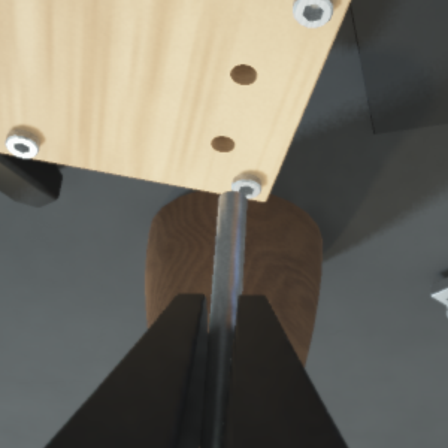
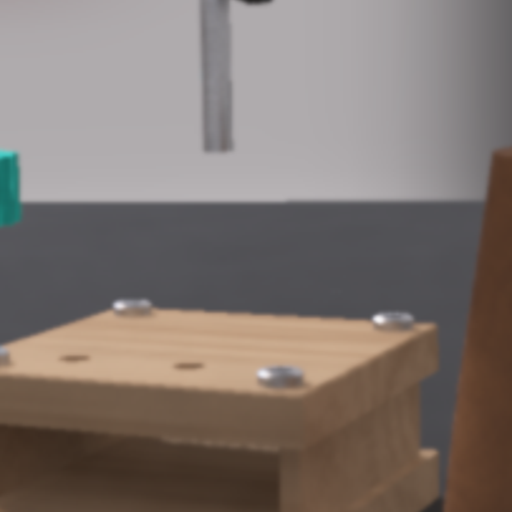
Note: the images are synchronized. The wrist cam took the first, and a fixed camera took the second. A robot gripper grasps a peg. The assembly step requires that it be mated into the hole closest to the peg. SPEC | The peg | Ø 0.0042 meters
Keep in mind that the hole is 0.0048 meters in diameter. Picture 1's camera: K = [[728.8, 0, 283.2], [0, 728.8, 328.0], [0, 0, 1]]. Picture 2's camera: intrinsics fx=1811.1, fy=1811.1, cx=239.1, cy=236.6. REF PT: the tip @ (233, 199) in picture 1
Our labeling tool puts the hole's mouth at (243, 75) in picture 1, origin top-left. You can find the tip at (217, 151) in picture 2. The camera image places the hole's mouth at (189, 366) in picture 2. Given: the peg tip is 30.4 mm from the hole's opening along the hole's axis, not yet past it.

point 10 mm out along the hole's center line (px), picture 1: (241, 118)
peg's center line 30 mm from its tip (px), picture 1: (220, 386)
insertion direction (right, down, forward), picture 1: [0.02, -0.89, 0.46]
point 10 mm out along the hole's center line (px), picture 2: (187, 296)
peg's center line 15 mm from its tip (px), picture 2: (215, 42)
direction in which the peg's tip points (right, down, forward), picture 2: [0.02, 0.99, 0.12]
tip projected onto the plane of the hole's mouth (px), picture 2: (222, 366)
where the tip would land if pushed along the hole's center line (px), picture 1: (242, 53)
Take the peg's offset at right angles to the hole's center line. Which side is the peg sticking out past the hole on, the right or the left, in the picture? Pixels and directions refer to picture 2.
right
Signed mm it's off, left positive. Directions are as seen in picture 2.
-5 mm
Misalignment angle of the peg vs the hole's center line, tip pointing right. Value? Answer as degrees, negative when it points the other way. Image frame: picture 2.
0.0
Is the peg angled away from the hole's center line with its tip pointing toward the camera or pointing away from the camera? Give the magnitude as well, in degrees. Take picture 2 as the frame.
0.0°
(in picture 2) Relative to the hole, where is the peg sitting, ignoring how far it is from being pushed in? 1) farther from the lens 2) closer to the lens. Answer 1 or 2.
2
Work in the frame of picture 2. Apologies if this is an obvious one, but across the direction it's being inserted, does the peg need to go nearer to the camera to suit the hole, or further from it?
further
